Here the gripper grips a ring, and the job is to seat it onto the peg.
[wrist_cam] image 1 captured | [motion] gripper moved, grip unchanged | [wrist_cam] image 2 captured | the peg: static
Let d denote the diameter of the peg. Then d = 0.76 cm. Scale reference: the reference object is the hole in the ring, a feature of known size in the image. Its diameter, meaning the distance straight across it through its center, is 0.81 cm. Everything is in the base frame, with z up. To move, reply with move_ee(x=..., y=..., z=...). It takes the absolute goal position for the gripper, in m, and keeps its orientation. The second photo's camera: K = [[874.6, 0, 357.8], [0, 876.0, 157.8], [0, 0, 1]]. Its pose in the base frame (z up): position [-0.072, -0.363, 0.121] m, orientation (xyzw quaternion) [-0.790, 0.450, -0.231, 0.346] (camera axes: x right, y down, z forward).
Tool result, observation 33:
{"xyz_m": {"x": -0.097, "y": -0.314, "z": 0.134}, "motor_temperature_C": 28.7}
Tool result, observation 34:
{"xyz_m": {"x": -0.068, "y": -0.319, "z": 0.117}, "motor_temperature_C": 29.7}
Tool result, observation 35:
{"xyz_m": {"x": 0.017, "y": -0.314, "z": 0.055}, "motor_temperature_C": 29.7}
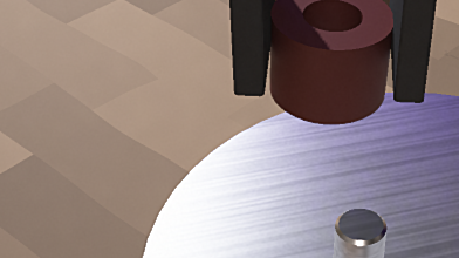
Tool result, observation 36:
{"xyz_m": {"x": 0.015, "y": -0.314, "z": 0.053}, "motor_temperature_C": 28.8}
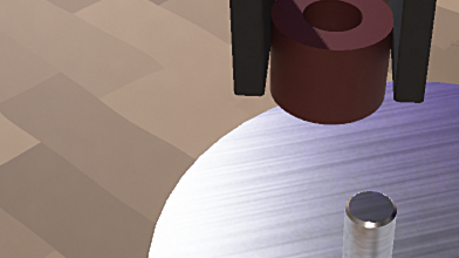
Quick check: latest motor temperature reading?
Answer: 28.8 C

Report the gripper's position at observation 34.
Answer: {"x": -0.068, "y": -0.319, "z": 0.117}

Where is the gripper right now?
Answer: {"x": 0.015, "y": -0.314, "z": 0.053}
